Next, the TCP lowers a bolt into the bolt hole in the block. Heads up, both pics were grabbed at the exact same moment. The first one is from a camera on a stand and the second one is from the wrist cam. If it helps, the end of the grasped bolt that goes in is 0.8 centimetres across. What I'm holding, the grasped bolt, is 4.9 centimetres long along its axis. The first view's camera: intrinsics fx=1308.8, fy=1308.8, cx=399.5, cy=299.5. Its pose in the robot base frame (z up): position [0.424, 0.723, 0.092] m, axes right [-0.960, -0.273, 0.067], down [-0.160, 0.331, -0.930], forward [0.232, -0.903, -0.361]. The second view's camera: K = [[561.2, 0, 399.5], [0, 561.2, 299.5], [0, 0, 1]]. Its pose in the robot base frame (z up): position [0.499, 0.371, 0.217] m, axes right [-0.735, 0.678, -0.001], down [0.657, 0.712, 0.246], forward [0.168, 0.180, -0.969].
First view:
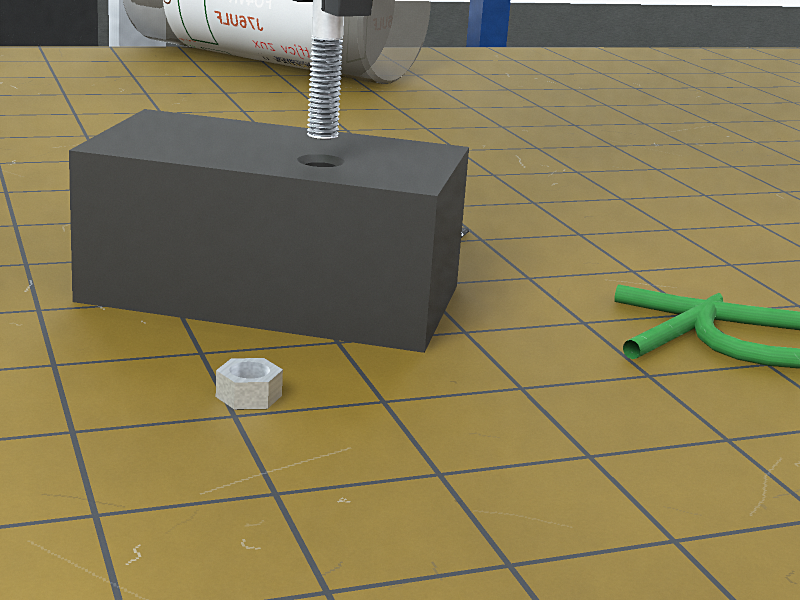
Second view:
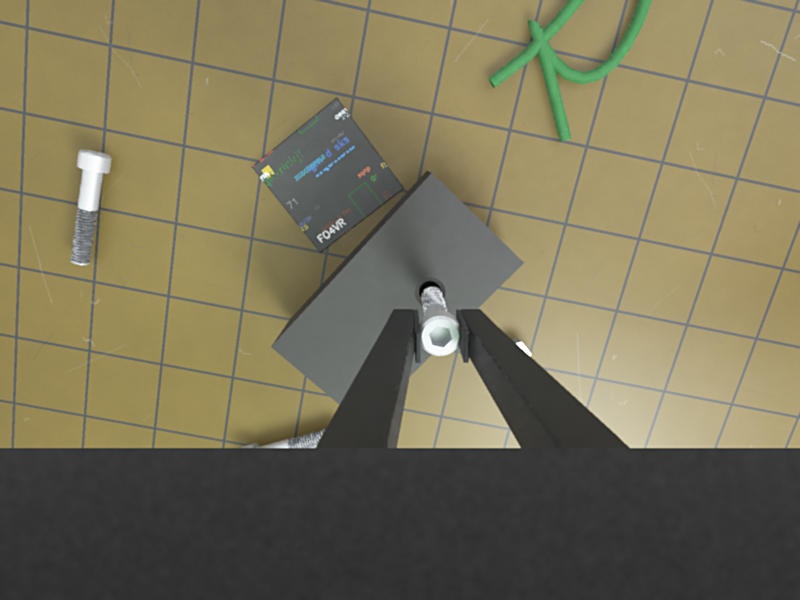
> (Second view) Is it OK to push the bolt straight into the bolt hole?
Yes. It's lined up and straight, so slide it straight in.
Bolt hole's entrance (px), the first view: (320, 160)
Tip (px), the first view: (322, 135)
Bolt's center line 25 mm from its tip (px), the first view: (327, 36)
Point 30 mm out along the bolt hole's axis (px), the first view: (326, 42)
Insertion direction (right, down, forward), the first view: [-0.07, 0.93, 0.36]
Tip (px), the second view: (431, 296)
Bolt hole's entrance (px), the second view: (430, 292)
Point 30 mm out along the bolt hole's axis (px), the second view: (434, 313)
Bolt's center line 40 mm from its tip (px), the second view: (438, 327)
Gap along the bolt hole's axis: 6.5 mm
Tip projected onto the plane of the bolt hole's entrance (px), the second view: (431, 292)
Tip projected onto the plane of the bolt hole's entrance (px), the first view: (321, 160)
